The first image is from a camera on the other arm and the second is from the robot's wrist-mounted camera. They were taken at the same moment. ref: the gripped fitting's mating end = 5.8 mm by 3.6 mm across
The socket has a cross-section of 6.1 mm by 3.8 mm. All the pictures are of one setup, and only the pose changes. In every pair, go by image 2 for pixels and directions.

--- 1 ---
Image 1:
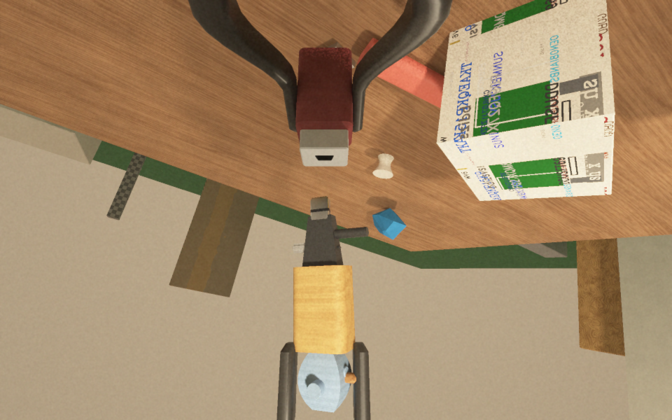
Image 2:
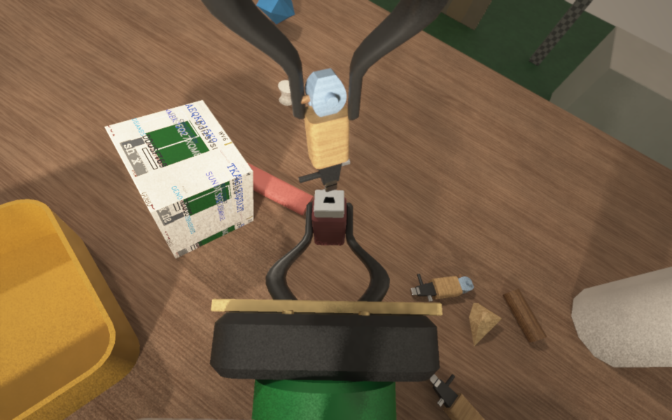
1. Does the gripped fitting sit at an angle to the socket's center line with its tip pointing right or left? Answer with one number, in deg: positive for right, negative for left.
2

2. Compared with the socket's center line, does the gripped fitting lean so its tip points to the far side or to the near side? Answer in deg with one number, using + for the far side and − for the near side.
-6

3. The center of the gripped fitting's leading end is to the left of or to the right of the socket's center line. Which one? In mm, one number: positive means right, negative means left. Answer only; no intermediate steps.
1

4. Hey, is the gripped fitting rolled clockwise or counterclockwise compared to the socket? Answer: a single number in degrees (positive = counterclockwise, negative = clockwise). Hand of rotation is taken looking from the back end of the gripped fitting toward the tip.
22

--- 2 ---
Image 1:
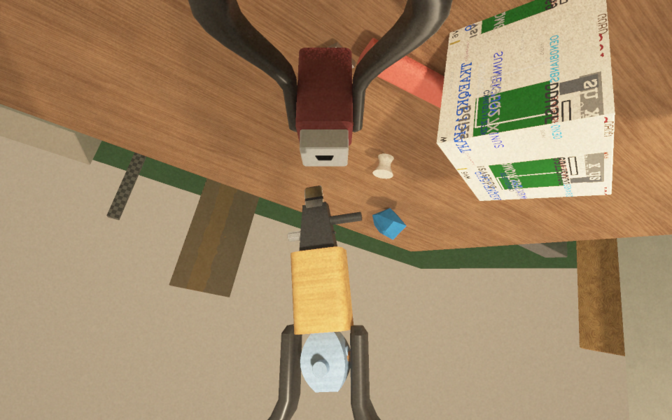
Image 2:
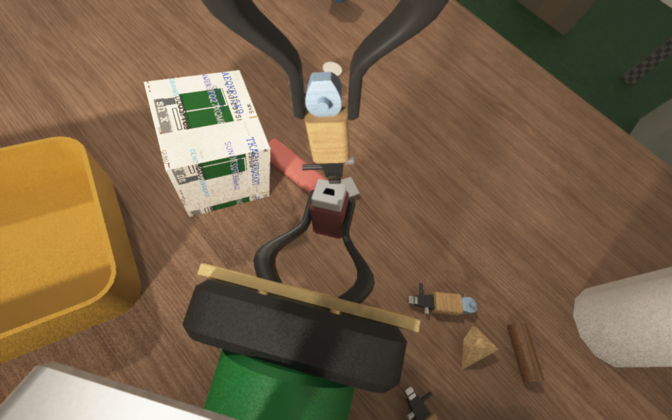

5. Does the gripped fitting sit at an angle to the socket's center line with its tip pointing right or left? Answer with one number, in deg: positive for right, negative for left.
4

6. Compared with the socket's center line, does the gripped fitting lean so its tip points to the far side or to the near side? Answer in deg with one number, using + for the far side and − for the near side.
-3

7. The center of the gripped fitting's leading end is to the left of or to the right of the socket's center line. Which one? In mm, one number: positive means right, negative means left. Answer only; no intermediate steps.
3

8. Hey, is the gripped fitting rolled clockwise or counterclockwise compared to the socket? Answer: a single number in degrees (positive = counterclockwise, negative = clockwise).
13

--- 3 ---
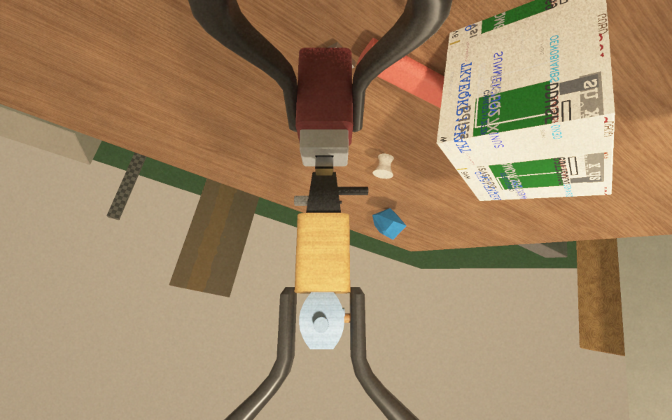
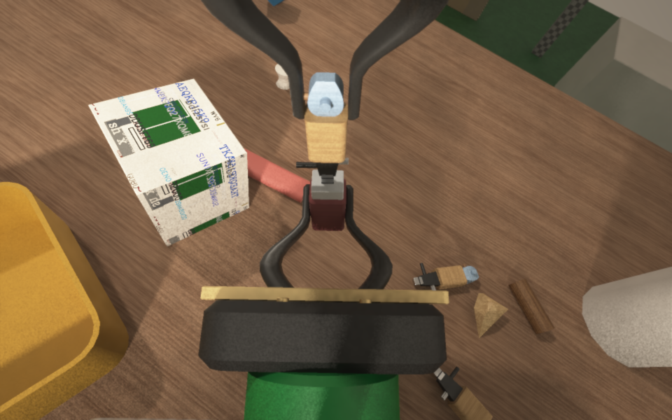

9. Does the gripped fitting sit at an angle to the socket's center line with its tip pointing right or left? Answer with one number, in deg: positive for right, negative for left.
0

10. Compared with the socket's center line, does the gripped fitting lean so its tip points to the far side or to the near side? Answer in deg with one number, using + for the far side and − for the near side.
0

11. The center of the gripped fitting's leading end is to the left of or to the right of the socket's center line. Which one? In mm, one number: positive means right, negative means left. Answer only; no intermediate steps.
0

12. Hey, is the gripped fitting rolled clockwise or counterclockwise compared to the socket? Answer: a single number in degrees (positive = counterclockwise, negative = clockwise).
0
